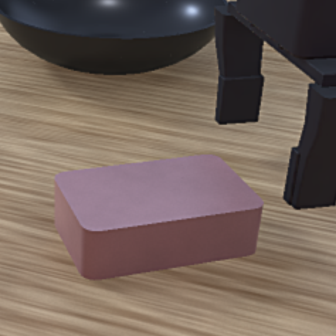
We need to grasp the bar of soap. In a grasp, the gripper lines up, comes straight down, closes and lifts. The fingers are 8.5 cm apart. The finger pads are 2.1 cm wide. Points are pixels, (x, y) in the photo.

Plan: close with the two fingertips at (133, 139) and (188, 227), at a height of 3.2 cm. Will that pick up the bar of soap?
No.
